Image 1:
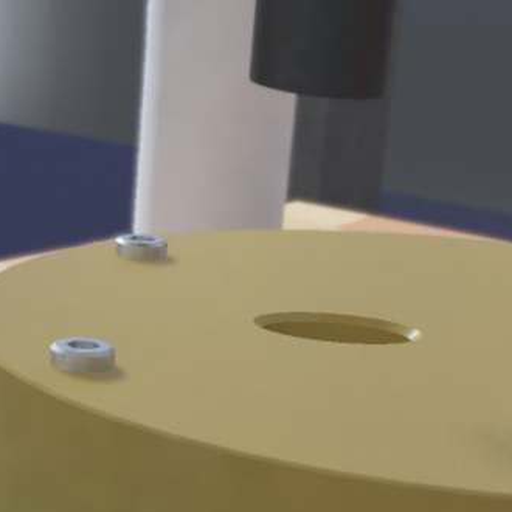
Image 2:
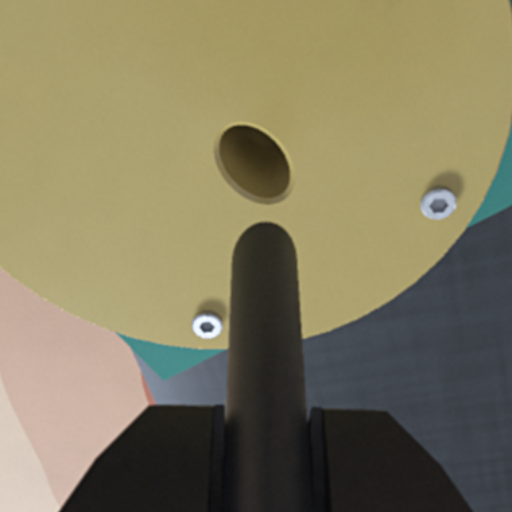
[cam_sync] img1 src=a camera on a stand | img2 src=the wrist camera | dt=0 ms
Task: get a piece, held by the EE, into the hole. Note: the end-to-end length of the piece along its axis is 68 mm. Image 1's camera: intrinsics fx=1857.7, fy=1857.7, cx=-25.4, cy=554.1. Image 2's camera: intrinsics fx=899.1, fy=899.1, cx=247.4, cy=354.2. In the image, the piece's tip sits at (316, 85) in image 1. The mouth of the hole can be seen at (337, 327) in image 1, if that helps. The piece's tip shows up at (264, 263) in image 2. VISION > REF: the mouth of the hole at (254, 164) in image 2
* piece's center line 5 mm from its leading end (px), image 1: (322, 35)
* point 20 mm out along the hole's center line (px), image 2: (248, 226)
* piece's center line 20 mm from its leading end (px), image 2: (265, 343)
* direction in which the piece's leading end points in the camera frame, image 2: [0.01, -0.63, 0.77]
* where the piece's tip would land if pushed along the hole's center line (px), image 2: (270, 184)
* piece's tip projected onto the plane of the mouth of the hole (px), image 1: (291, 323)
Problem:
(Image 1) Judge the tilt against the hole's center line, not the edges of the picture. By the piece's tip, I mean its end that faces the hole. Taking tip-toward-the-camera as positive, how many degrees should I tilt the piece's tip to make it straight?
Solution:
3 degrees
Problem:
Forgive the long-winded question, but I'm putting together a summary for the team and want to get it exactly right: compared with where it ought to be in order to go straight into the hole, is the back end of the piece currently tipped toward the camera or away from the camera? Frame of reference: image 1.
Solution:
Toward
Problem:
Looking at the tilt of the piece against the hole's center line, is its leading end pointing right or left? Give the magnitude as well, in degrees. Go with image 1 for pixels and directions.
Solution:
0°
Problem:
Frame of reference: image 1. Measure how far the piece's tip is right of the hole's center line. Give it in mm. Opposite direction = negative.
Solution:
-4.8
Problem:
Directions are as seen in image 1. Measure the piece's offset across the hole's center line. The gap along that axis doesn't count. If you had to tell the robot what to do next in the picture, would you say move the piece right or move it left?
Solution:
I'd say move it right.
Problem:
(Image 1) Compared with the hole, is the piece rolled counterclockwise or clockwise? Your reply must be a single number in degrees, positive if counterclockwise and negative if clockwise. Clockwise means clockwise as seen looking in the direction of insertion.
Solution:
-37
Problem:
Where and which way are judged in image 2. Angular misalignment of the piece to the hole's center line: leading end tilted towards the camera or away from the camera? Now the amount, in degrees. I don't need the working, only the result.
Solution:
2° away
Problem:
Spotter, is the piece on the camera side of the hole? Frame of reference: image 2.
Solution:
No
